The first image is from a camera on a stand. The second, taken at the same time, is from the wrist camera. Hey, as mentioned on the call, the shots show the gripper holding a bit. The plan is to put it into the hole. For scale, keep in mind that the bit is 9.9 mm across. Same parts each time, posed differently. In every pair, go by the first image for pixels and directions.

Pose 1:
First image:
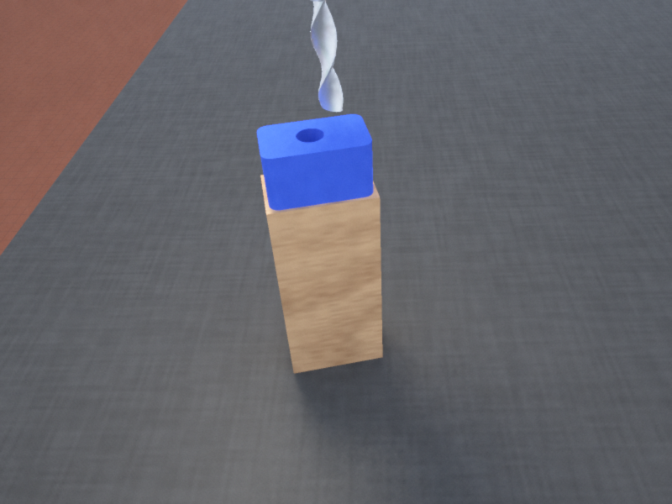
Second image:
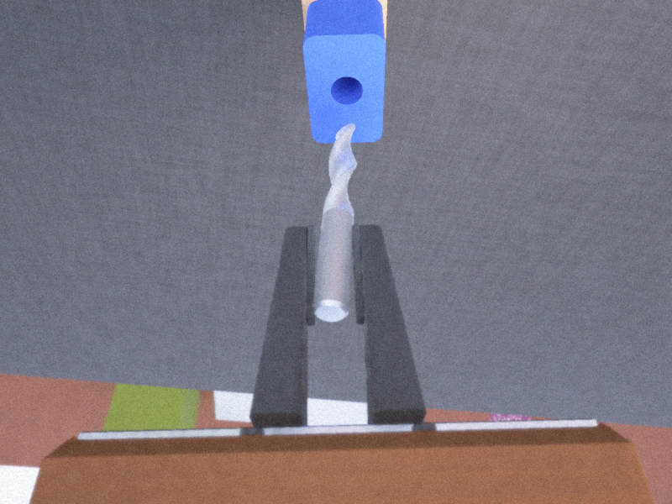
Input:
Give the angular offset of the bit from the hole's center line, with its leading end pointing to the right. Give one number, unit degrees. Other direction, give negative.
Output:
+2.3
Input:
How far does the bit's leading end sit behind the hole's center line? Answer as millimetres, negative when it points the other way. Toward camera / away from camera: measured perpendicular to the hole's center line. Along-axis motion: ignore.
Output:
+0.4
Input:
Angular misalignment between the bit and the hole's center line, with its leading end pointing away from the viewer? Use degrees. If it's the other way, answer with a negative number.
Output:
+2.8
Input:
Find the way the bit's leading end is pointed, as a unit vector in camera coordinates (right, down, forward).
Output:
[0.09, 0.73, 0.68]

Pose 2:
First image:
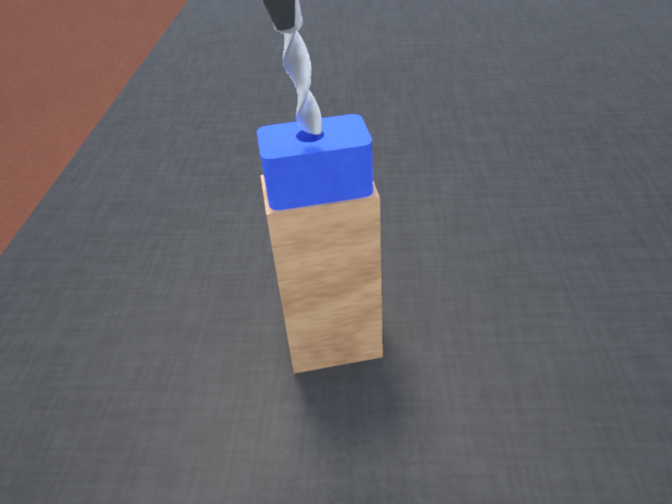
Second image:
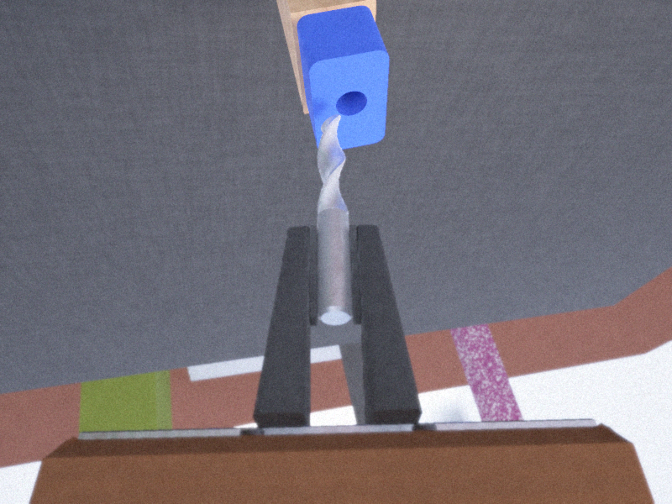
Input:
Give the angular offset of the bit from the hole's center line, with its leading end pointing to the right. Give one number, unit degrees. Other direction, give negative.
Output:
+5.2
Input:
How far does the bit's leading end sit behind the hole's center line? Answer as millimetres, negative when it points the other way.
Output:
-9.6
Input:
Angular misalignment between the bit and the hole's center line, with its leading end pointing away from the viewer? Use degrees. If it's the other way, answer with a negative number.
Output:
+10.8
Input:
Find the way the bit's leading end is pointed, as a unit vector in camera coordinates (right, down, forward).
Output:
[0.12, 0.62, 0.78]

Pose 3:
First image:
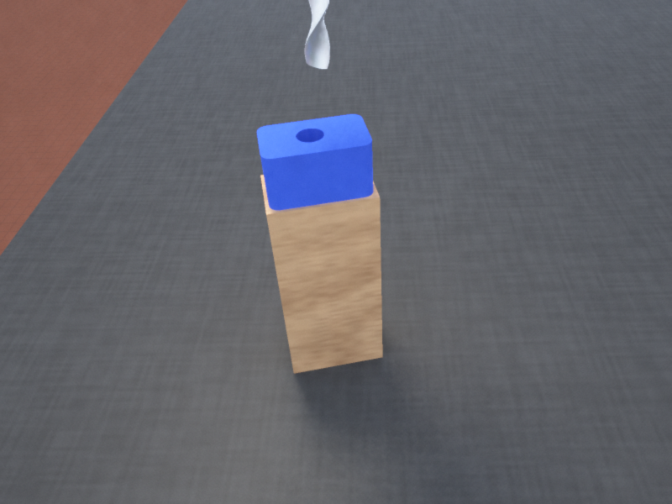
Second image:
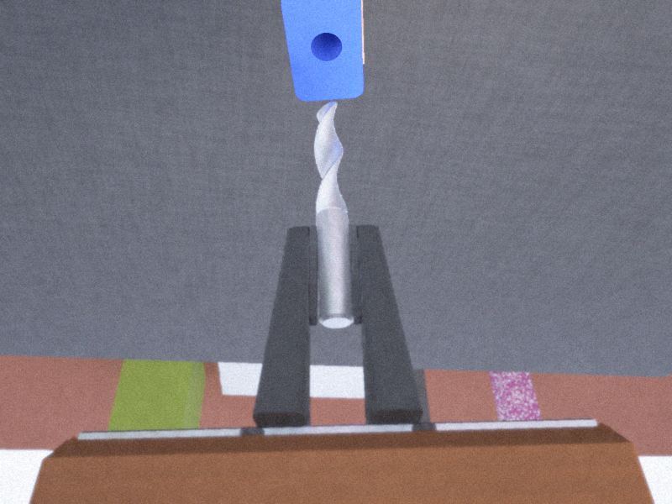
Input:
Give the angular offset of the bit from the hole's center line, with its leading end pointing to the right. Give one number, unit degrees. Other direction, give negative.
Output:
-5.9
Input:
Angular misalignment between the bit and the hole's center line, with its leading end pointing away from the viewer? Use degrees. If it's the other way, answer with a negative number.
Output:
-1.4
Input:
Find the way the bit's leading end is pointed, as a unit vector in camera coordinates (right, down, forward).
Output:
[-0.05, 0.79, 0.62]

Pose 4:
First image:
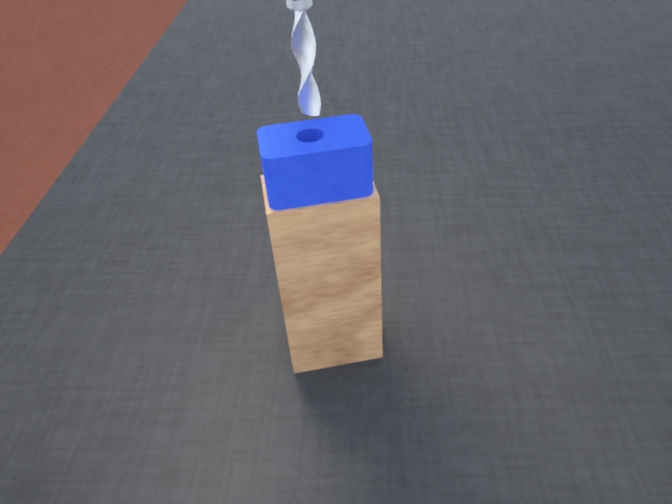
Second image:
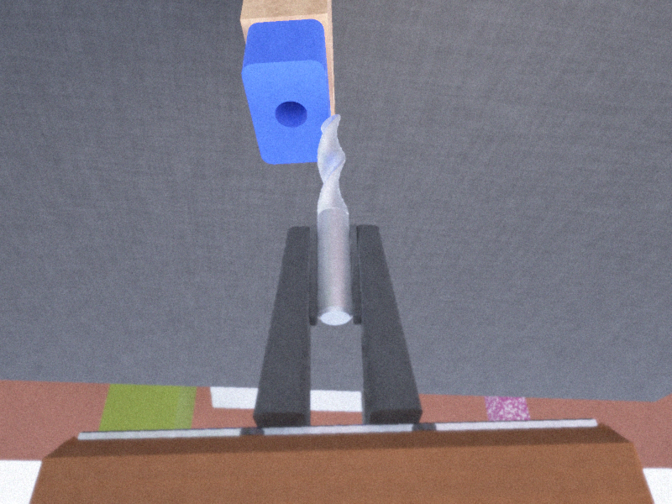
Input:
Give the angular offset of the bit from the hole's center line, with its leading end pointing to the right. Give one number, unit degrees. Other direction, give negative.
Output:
0.0
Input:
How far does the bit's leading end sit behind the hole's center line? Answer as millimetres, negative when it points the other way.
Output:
+14.4
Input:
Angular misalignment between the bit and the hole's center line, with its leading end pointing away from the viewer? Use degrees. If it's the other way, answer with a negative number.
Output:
0.0
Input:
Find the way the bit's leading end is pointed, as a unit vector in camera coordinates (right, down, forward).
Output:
[0.05, 0.76, 0.64]

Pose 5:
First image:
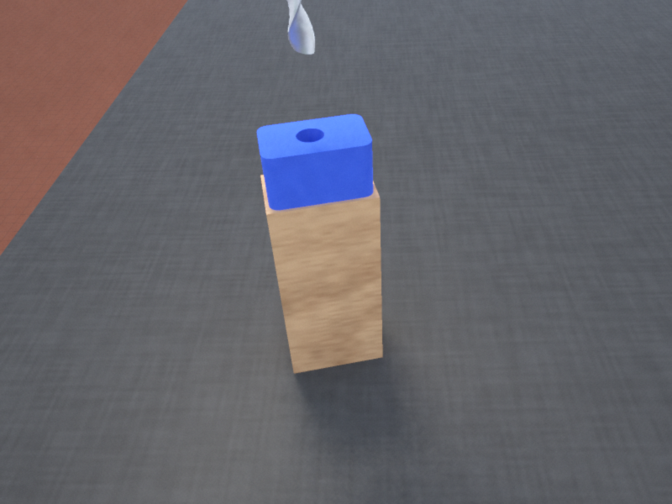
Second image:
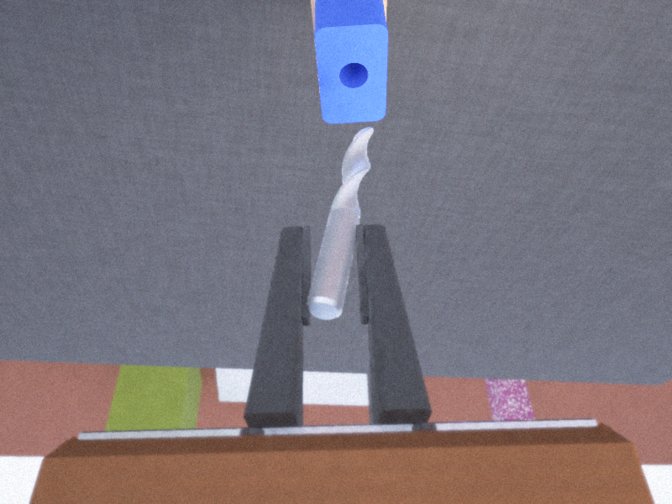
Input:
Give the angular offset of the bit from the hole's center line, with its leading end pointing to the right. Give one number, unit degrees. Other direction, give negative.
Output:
+5.4
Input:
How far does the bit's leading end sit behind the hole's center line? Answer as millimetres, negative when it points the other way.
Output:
+2.1
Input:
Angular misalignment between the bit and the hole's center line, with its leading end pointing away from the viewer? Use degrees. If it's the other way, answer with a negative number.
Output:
+11.3
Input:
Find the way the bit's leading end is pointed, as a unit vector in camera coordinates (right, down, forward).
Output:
[0.12, 0.61, 0.78]

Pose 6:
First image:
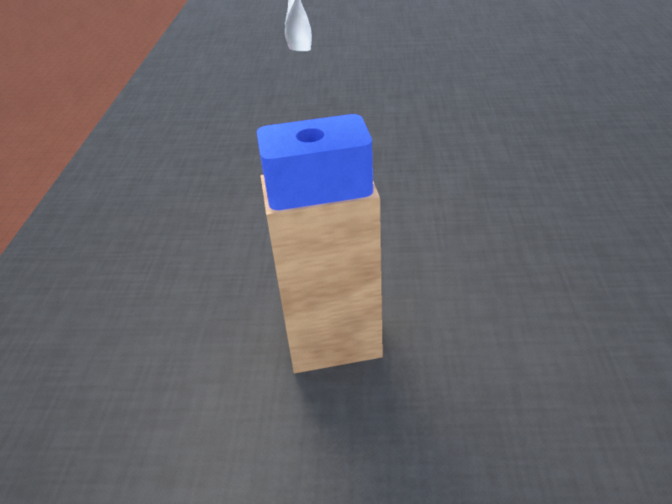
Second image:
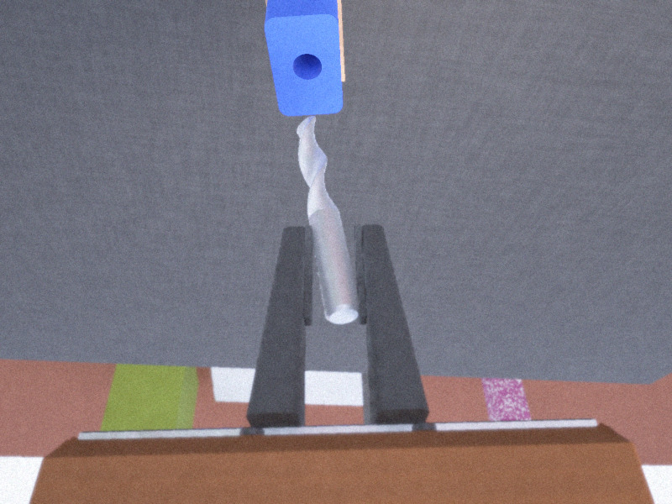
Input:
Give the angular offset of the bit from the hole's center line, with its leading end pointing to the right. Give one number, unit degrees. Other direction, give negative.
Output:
+0.7
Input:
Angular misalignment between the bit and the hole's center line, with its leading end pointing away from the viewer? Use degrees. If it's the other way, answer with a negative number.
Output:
-8.0
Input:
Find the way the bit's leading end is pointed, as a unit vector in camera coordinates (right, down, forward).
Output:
[0.08, 0.84, 0.53]
